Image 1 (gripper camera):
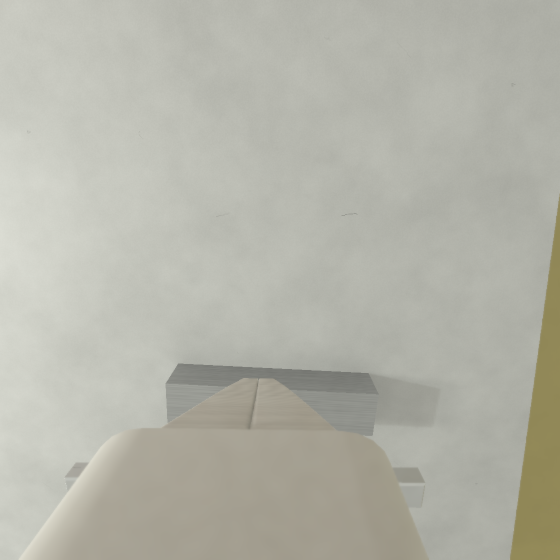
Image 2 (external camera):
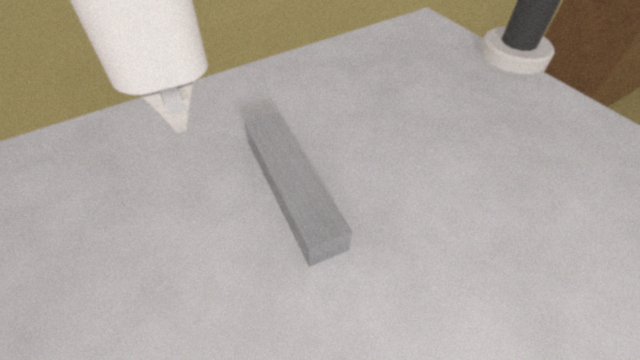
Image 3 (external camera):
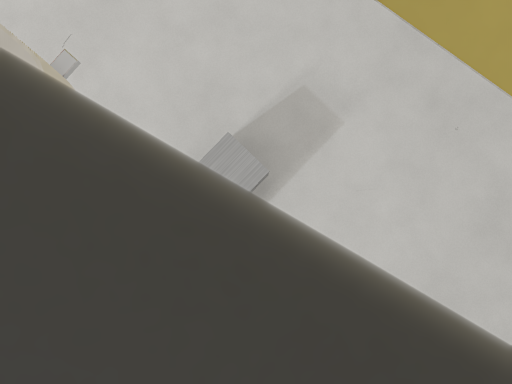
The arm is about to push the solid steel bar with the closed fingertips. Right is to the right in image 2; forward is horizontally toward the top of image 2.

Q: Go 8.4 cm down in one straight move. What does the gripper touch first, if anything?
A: Nothing
